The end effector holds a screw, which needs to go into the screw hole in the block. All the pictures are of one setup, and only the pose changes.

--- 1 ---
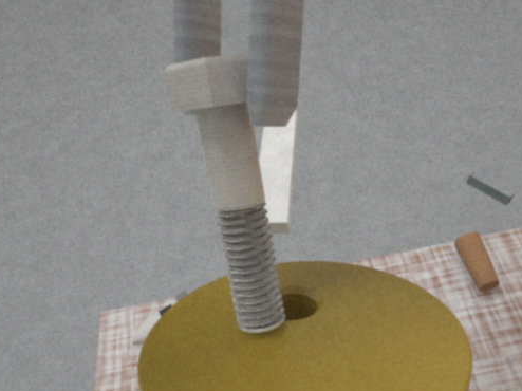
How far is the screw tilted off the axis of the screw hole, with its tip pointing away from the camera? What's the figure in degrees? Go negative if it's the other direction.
-7

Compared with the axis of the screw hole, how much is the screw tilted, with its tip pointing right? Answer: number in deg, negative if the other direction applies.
5

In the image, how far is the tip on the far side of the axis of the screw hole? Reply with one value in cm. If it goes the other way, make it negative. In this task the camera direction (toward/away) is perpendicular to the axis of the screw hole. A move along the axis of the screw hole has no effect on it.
-0.49
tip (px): [261, 321]
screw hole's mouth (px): [291, 302]

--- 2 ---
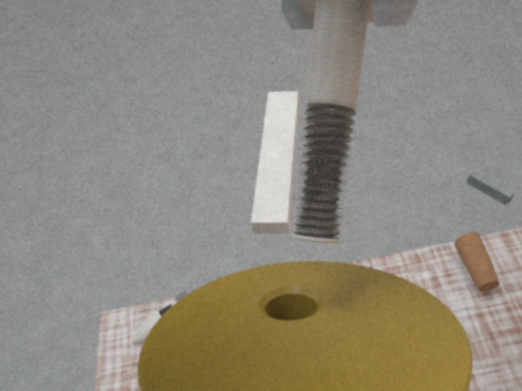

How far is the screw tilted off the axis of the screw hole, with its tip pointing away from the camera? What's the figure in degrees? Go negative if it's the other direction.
-17

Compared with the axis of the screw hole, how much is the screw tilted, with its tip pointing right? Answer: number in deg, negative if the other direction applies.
-9

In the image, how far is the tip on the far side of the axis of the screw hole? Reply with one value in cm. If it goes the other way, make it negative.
-0.35
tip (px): [315, 239]
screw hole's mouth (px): [291, 302]

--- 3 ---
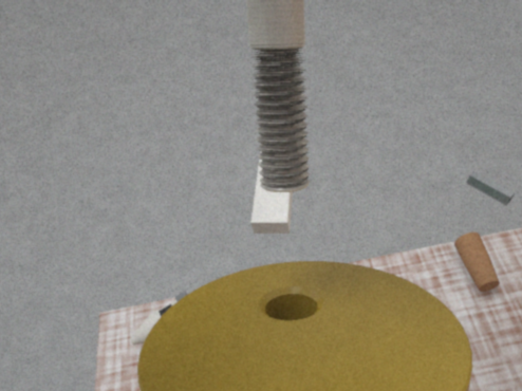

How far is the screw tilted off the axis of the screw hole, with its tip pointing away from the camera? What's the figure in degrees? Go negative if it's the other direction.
0

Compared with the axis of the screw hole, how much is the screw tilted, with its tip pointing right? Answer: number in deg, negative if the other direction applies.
0

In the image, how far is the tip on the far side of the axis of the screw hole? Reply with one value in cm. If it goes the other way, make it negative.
0.00
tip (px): [284, 185]
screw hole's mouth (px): [291, 302]

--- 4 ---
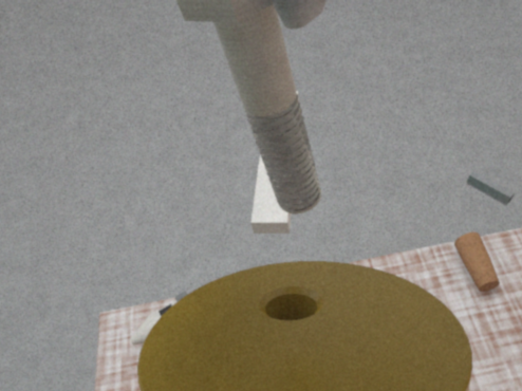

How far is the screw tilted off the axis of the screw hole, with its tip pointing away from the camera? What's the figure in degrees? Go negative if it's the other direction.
26

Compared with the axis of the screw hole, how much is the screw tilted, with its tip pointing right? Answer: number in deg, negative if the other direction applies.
11

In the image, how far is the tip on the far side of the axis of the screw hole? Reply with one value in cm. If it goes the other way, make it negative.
0.44
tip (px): [299, 198]
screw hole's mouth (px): [291, 302]

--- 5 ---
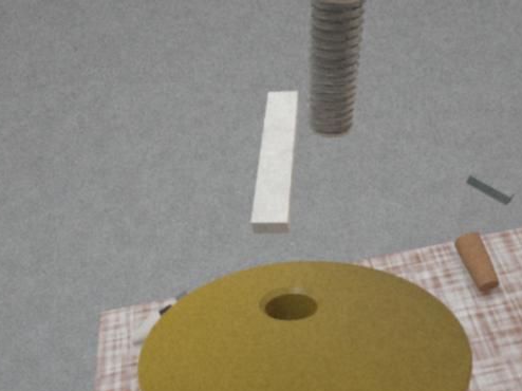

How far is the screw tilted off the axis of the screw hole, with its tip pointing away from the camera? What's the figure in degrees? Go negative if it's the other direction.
19

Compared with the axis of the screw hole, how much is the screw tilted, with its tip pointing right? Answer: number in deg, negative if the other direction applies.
-3

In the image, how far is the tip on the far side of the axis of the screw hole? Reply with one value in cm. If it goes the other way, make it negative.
0.64
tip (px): [329, 126]
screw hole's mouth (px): [291, 302]

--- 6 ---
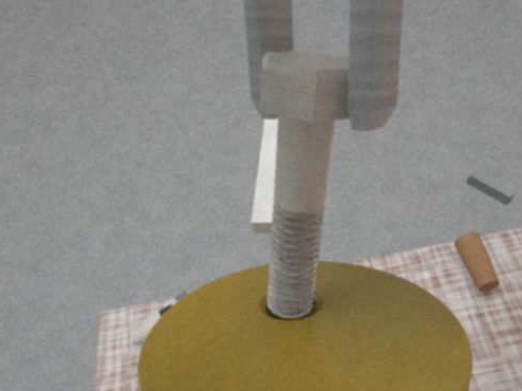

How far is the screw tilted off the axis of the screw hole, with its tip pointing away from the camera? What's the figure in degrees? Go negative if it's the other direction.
8

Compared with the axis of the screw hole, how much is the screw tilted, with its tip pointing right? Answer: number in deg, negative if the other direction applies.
-6

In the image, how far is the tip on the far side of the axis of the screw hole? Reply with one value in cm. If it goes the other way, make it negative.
-0.15
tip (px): [289, 304]
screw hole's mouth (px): [291, 302]
